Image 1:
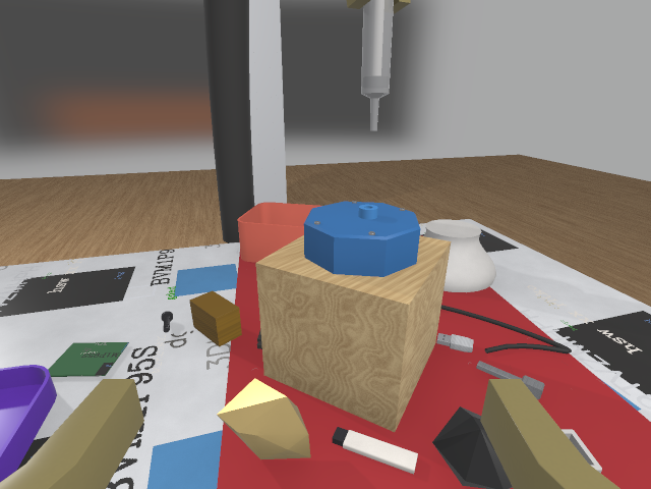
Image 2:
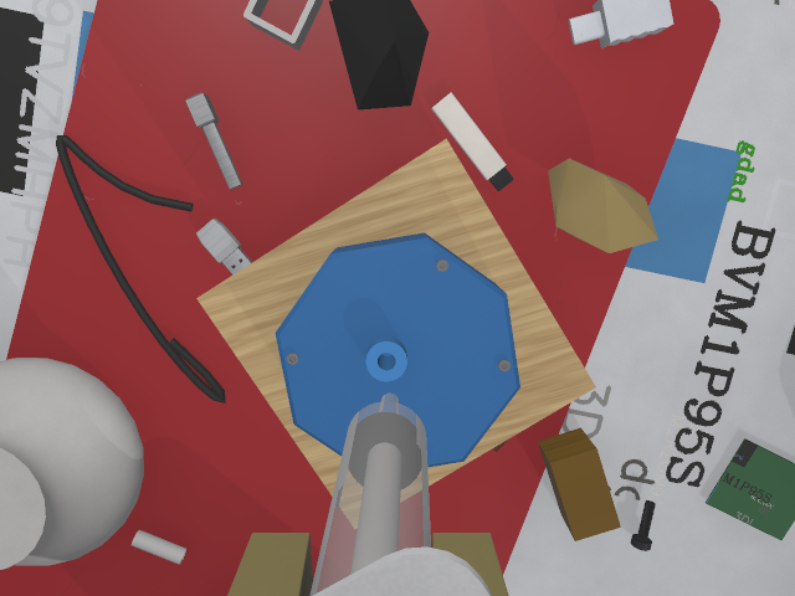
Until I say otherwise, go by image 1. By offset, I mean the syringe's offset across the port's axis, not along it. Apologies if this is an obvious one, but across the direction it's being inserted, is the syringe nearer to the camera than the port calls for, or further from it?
nearer
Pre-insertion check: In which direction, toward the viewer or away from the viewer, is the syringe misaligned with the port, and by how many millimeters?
Toward the viewer, 4.0 mm
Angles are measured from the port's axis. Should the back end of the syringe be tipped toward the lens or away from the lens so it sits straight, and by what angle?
Toward the lens, 4°
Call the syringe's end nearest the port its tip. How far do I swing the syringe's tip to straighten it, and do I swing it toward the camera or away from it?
4°, away from the camera
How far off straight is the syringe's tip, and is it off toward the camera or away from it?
4°, toward the camera
